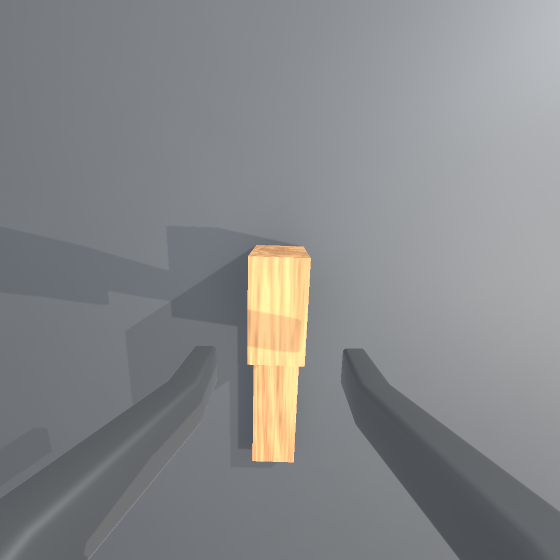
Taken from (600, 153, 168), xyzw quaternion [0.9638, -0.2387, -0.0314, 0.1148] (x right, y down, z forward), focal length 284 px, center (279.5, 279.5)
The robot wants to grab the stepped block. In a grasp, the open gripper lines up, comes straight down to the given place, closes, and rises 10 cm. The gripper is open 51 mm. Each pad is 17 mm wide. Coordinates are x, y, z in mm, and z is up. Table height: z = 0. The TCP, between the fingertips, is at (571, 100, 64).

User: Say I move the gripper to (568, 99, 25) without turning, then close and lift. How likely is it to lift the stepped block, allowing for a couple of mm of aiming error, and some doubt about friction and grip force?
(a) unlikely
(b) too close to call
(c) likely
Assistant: c

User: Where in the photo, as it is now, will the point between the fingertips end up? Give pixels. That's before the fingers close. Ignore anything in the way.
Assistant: (275, 331)

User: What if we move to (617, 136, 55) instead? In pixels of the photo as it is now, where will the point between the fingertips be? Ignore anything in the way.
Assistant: (339, 230)

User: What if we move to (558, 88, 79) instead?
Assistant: (261, 427)

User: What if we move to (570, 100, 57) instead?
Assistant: (278, 358)

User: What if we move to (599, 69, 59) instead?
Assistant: (368, 388)
